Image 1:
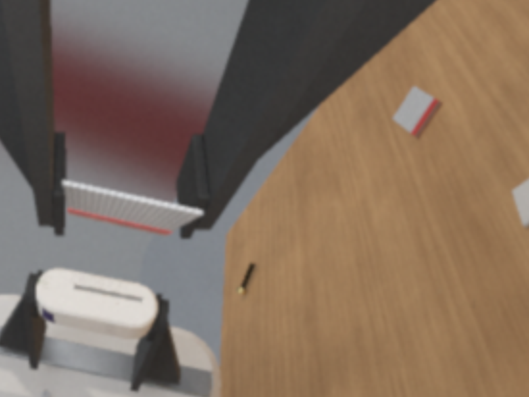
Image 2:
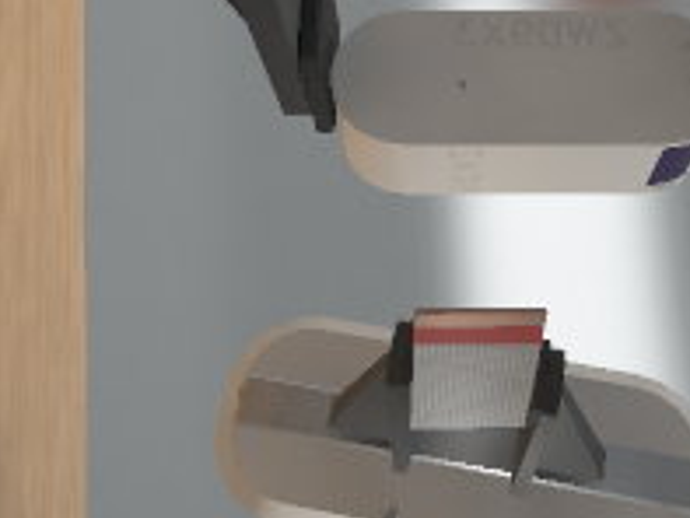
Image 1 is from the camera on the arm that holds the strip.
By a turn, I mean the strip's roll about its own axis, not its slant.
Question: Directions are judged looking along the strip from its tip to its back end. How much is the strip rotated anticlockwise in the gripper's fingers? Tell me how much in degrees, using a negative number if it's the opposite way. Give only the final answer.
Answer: 11.7
